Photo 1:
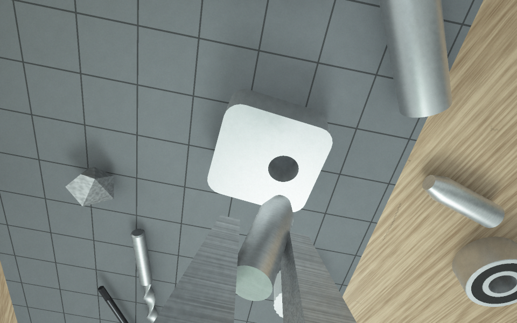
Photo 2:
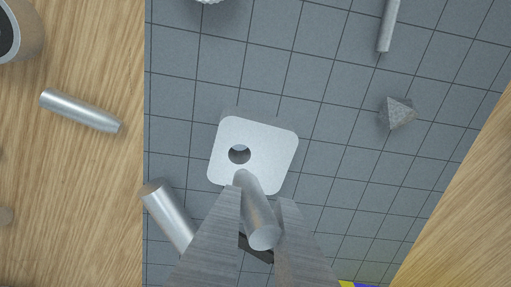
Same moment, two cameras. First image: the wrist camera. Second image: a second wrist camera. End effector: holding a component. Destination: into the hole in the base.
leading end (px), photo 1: (280, 203)
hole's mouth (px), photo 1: (283, 169)
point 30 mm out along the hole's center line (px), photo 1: (283, 211)
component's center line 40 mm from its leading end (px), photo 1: (250, 282)
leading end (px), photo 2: (241, 175)
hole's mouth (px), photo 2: (239, 154)
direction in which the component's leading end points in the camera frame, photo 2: [-0.26, -0.45, 0.85]
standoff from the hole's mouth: 24 mm
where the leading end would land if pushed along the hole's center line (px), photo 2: (241, 153)
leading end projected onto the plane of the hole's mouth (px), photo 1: (280, 170)
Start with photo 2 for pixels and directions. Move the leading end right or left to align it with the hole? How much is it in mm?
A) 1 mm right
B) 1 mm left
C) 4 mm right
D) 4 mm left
B
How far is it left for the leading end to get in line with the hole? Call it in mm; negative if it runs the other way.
1
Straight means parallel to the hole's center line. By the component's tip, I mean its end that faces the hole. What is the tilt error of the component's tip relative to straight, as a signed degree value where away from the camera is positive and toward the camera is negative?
-2.8°
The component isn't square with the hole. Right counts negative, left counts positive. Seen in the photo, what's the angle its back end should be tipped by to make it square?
12.2°
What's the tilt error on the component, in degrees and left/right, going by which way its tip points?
12.2° left
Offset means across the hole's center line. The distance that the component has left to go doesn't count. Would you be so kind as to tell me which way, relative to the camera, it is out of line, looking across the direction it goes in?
Toward the camera
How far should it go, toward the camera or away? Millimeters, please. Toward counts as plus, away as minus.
-1 mm
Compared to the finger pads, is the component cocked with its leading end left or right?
left
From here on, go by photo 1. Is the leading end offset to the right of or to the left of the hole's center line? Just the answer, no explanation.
left
